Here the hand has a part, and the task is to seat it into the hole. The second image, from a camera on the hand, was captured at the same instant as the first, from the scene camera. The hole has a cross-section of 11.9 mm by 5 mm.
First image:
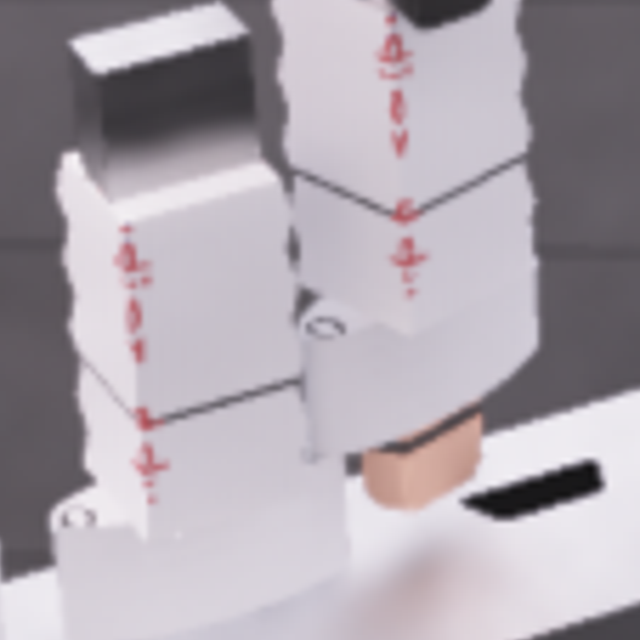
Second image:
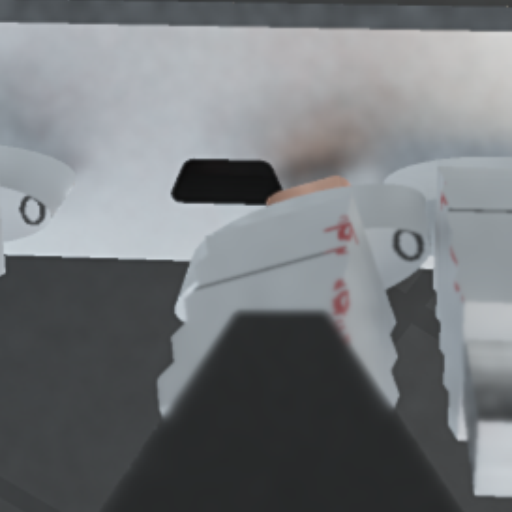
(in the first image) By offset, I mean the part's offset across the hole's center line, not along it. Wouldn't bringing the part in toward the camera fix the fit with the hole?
No
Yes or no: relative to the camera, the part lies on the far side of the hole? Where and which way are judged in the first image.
No
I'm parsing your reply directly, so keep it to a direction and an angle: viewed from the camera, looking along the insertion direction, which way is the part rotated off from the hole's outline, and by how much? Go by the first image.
counterclockwise 19°
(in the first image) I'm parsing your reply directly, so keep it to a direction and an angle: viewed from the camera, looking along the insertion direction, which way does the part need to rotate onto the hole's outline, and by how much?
clockwise 19°
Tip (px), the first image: (431, 488)
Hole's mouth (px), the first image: (539, 492)
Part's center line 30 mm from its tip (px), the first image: (406, 127)
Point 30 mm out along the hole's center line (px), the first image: (517, 136)
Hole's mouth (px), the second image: (227, 182)
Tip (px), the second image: (311, 197)
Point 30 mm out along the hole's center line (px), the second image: (181, 326)
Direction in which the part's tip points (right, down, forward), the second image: [0.08, -0.28, 0.96]
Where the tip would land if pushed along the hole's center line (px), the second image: (313, 185)
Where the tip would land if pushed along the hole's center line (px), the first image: (434, 524)
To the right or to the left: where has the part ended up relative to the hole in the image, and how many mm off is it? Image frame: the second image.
To the right, 9 mm
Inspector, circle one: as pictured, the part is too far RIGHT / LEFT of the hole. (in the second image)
Right
